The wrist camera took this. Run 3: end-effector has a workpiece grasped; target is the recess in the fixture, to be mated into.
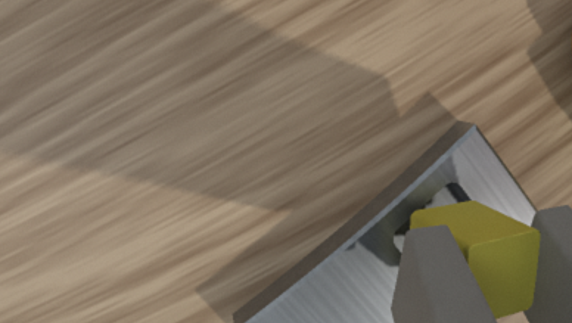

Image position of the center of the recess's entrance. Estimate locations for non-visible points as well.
(445, 237)

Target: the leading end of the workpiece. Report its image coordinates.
(443, 242)

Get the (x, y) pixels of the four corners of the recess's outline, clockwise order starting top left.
(388, 237), (454, 177), (499, 236), (436, 295)

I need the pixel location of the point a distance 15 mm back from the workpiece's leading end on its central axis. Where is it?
(482, 267)

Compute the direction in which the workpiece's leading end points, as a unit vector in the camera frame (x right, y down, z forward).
[-0.17, -0.01, 0.99]

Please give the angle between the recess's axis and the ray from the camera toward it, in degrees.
28

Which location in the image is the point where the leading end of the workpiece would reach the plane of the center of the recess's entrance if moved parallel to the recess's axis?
(436, 237)

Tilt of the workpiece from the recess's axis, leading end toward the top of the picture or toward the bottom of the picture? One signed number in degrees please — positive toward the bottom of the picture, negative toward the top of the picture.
-4

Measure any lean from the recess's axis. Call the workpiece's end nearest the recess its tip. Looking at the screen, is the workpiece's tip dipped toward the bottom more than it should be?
No
